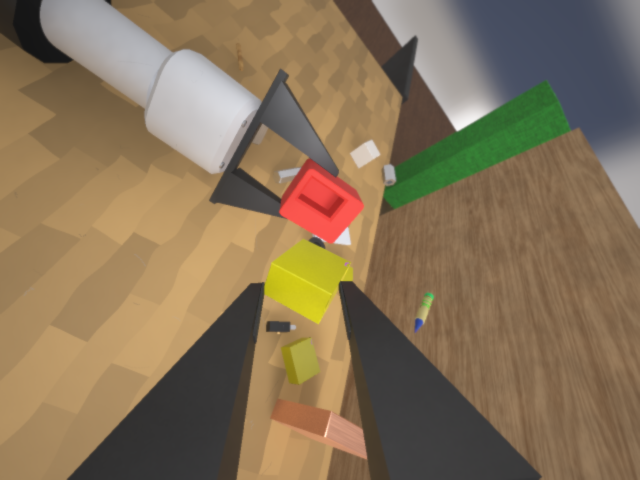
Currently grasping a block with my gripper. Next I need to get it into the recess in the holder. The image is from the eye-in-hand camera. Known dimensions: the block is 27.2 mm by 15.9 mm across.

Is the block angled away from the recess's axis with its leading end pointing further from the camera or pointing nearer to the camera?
Further

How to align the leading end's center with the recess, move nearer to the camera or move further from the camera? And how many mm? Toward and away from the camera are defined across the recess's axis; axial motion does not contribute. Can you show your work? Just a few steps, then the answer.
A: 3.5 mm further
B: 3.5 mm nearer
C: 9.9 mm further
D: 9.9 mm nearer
Leading end at (321, 262), recess at (321, 200)
Gap along the axis ≈ 71.1 mm
Pushed straight in, it lands at (315, 205)
Its miss has a component of 4.3 px further from the camera
Scale that way ≈ 1.24 px/mm
Offset = 4.3 / 1.24 = 3.5 mm
Answer: B

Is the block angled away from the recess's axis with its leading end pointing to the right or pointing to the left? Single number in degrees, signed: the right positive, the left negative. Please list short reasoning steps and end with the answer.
Leading end at (321, 262)
30 mm back along its center line: (298, 289)
If it were straight, that would be at (326, 305)
The difference has a component of 25.2 px to the left
At about 2.4 px/mm, that's 25.2 / 2.4 = 10.5 mm
Its tail end leans asin(10.5 / 30) = 20° that way, so its leading end points to the right
Answer: 20

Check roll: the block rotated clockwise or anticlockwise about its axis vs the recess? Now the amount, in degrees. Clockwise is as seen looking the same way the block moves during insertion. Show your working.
Across its leading end, its midline runs from (298, 251) to (345, 274)
Matched to the recess, that would run from (302, 245) to (341, 280)
So it's rolled about 17° anticlockwise
Answer: Anticlockwise, 17°

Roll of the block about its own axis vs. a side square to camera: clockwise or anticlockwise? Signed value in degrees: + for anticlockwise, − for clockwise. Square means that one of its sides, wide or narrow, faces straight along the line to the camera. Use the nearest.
16

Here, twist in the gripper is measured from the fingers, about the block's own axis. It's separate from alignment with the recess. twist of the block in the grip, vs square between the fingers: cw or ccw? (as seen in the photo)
cw

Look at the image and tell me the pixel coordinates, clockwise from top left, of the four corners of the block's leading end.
(303, 238), (351, 261), (339, 287), (294, 263)

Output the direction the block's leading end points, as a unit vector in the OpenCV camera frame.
[0.33, -0.29, 0.90]

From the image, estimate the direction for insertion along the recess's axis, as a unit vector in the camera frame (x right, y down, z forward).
[-0.07, -0.53, 0.85]

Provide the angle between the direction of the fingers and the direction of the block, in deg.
27°

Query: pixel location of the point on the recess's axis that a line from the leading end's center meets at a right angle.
(331, 255)

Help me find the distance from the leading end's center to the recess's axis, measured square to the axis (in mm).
6.5 mm
